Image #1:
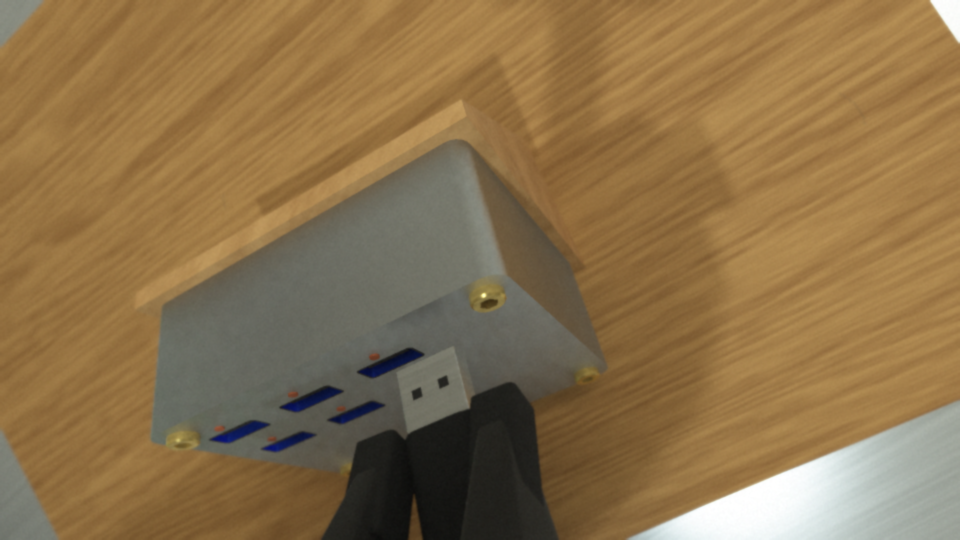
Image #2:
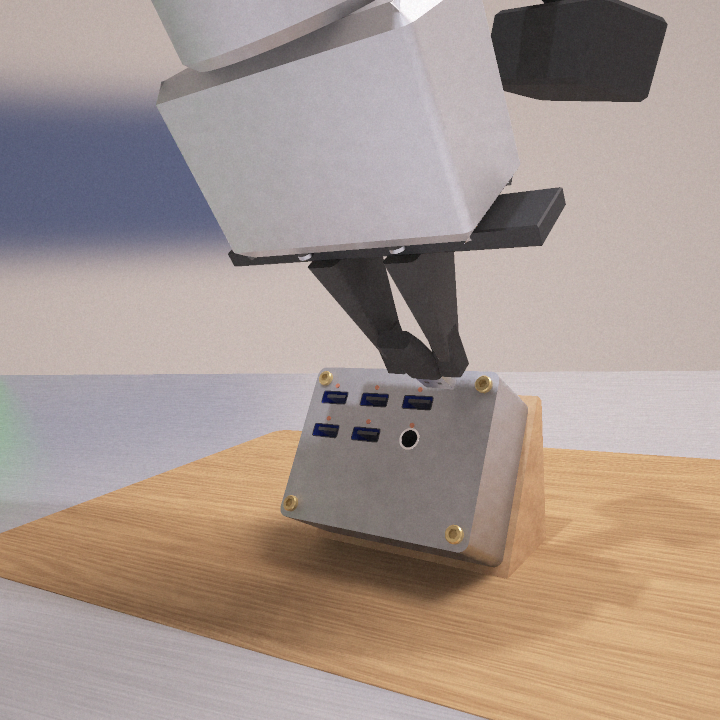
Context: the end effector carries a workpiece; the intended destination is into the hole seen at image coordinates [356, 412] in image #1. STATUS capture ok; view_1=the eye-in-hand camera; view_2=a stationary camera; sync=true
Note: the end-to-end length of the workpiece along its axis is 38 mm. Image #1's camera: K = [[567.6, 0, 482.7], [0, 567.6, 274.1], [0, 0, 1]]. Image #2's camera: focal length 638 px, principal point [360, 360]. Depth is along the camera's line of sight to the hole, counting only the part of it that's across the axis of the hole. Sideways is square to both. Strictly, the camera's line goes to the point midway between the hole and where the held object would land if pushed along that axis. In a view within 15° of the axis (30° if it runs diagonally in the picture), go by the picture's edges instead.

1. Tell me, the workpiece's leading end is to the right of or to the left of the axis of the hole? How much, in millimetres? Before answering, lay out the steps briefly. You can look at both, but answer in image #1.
Tip at [430, 361], hole at [356, 412]
Gap along the axis ≈ 6.3 mm
Pushed straight in, it lands at [424, 330]
Its miss has a component of 78.1 px to the right
Scale that way ≈ 4.91 px/mm
Offset = 78.1 / 4.91 = 15.9 mm
=> Right, 15.9 mm
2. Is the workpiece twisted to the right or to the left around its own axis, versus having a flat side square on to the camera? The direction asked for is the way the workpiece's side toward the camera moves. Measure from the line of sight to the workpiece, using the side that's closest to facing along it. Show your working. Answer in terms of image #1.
Across its tip, its midline runs from [402, 374] to [458, 348]
Square to the camera, that would run from [397, 369] to [462, 353]
So it's rolled about 26° to the left
=> Left
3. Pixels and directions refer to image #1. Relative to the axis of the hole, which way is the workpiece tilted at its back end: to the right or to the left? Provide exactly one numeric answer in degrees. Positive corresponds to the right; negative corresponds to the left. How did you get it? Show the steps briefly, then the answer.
Tip at [430, 361]
20 mm back along its center line: [454, 473]
If it were straight, that would be at [451, 474]
The difference has a component of 3.1 px to the right
At about 6.27 px/mm, that's 3.1 / 6.27 = 0.5 mm
Its back end leans asin(0.5 / 20) = 1° that way, so its tip points to the left
=> 1
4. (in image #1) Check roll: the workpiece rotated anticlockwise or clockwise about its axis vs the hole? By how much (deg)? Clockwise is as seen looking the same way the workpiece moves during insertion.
Clockwise, 2°
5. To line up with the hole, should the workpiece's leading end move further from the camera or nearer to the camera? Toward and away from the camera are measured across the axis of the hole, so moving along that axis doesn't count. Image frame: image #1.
Further
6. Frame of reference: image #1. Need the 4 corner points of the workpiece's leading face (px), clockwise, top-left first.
[395, 371], [452, 344], [464, 351], [408, 377]
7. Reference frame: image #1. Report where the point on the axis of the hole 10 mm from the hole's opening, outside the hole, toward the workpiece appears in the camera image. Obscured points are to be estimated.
[361, 455]
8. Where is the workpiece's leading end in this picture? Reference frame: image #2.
[441, 383]
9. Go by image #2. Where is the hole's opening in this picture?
[365, 434]
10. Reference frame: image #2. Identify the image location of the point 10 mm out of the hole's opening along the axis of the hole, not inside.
[352, 426]
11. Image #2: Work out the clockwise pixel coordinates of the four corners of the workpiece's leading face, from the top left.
[428, 376], [456, 378], [454, 389], [425, 387]
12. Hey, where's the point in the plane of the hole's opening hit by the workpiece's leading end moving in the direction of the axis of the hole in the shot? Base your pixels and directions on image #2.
[448, 389]
